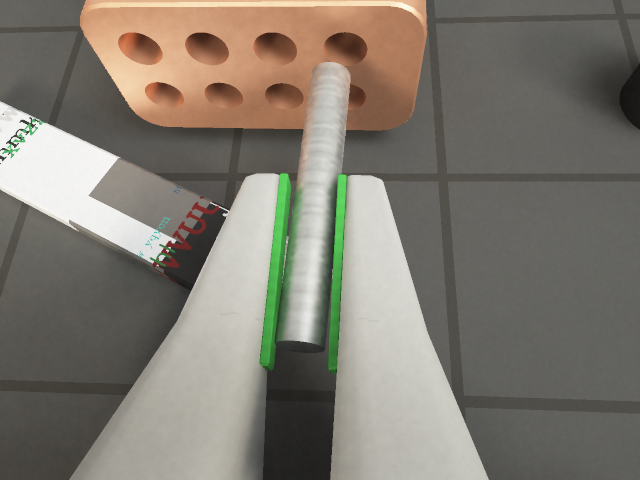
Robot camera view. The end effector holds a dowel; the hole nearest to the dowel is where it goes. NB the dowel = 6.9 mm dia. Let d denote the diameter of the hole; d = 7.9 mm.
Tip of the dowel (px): (330, 76)
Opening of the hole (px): (345, 49)
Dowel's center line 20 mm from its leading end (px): (319, 174)
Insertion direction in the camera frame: [0.07, -0.91, 0.40]
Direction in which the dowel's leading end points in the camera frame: [0.10, -0.90, 0.42]
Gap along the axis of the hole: 5.9 mm
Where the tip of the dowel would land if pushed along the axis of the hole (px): (332, 51)
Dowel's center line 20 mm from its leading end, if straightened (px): (323, 175)
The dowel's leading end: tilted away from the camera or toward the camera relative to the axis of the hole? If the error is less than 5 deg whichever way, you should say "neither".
neither
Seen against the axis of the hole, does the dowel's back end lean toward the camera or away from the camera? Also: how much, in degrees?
1 deg toward
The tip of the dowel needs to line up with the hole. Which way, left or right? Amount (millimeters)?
2.2 mm right
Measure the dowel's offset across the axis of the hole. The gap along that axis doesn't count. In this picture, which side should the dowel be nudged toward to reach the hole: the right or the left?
It should be nudged toward the right.
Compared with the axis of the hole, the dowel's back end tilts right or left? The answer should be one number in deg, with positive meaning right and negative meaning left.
-2
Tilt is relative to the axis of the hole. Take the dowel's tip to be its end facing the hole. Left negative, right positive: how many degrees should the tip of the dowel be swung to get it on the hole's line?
-2°
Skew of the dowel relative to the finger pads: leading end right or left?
Right
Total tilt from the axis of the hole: 2 deg
